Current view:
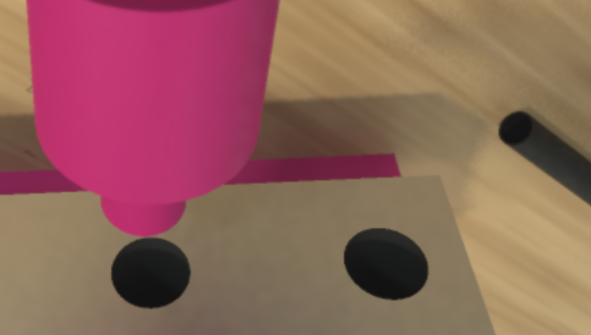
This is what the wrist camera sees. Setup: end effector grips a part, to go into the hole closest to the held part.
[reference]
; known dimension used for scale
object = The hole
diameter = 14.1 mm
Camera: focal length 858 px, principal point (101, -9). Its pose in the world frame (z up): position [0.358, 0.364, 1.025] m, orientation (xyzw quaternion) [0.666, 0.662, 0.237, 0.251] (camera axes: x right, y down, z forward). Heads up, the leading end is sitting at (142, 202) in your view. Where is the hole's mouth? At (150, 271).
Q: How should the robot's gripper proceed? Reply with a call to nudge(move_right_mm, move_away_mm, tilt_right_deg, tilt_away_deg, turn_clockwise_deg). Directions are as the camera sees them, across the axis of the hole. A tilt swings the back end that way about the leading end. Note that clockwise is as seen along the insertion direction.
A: nudge(0.0, 0.1, -5, -2, 0)
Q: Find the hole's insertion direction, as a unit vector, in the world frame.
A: [1.00, 0.09, 0.00]
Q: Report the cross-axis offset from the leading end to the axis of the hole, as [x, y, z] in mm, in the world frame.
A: [0.0, 0.0, -0.1]
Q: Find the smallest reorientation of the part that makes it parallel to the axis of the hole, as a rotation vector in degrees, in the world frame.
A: [0, 2, 5]
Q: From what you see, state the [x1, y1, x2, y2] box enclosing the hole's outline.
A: [111, 237, 190, 308]
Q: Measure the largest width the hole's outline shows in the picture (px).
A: 79
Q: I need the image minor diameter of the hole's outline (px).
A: 71
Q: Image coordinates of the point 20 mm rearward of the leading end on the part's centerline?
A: (146, 115)
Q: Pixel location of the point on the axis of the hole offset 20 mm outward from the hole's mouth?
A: (143, 203)
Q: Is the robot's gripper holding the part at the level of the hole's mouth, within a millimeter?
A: no
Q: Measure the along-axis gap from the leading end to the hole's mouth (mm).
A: 20.5
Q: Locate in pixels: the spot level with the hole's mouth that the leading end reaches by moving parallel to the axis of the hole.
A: (150, 272)
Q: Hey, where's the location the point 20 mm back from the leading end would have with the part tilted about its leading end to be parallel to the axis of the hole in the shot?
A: (133, 120)
